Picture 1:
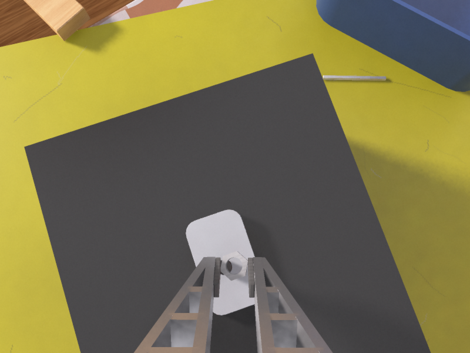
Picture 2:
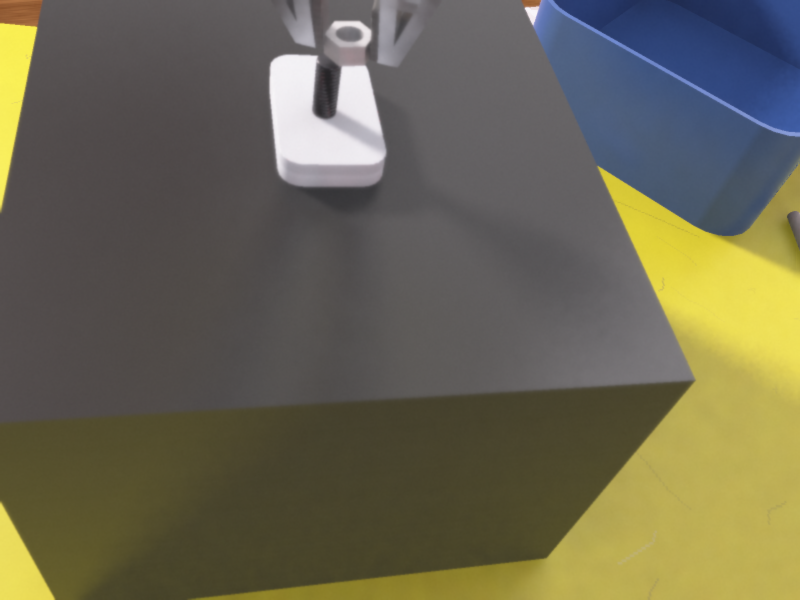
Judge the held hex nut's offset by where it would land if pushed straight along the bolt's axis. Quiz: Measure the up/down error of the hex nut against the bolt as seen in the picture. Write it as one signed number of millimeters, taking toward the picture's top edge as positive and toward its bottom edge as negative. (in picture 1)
+0.7 mm

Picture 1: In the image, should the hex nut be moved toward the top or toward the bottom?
Bottom

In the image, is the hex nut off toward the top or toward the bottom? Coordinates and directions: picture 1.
Top

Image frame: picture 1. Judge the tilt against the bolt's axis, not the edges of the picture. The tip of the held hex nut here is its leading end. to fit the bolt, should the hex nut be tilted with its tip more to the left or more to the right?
left

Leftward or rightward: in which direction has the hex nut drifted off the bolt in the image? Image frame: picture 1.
Rightward

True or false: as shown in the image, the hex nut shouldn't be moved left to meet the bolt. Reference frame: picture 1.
False
